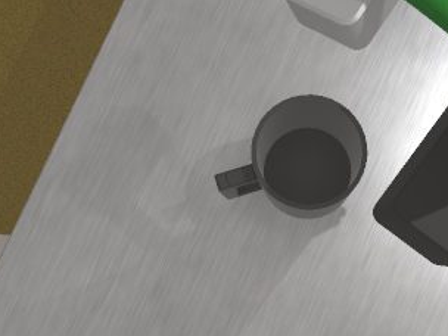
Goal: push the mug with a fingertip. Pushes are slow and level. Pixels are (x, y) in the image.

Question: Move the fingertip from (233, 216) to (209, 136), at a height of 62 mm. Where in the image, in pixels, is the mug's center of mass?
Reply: (300, 166)

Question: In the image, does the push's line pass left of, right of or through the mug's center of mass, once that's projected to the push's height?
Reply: Left of it

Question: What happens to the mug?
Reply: It slides, and turns clockwise by about 40° (seen from above).
